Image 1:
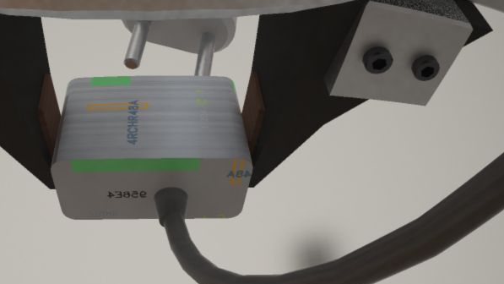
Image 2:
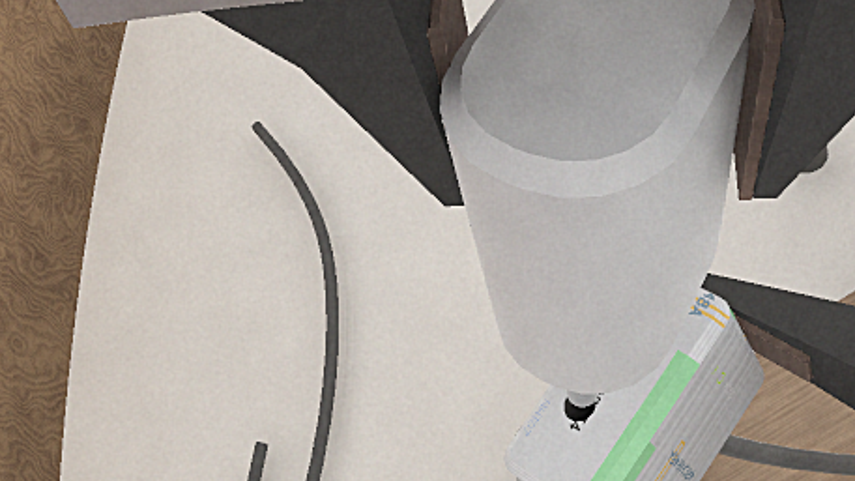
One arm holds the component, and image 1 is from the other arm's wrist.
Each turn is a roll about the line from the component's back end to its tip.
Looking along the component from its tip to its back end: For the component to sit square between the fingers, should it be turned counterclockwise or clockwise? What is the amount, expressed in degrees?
26.4° clockwise

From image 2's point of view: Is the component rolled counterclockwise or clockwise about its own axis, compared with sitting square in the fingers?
clockwise

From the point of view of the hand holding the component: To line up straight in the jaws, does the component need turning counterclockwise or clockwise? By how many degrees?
26.4° counterclockwise

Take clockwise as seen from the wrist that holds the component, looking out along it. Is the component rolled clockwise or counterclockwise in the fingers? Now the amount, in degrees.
26.4° clockwise
